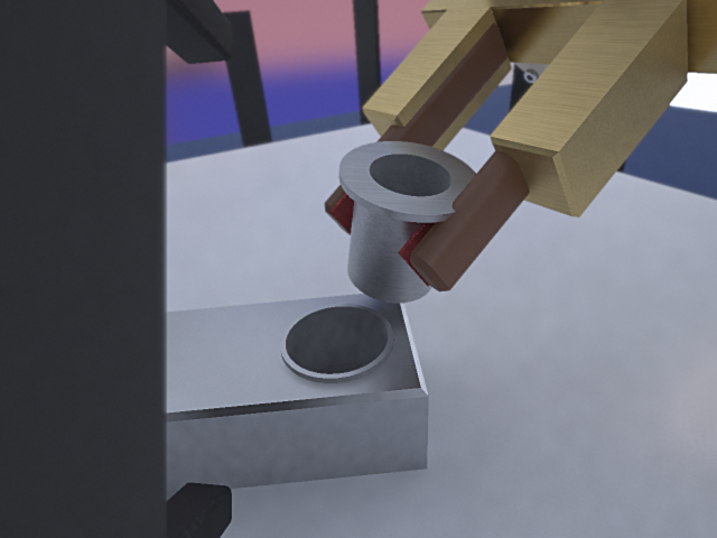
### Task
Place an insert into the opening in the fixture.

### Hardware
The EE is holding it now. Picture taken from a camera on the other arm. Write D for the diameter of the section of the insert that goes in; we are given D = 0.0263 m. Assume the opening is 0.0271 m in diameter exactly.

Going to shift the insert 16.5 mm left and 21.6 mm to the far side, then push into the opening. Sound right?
Not yet. That move goes the wrong way. Swing the insert's upper end 9° left and 11° to the far side, pivoting on its bottom. Move the insert 16.5 mm left and 21.6 mm to the near side. Then push it straight in.
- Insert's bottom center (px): (390, 271)
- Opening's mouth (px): (336, 336)
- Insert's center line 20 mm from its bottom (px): (401, 216)
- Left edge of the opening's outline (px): (285, 340)
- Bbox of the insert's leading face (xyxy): [347, 243, 434, 303]
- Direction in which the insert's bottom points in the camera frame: [-0.10, 0.74, 0.66]
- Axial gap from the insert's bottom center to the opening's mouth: 5.7 mm
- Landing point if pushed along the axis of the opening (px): (391, 287)
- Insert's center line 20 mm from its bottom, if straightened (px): (388, 209)
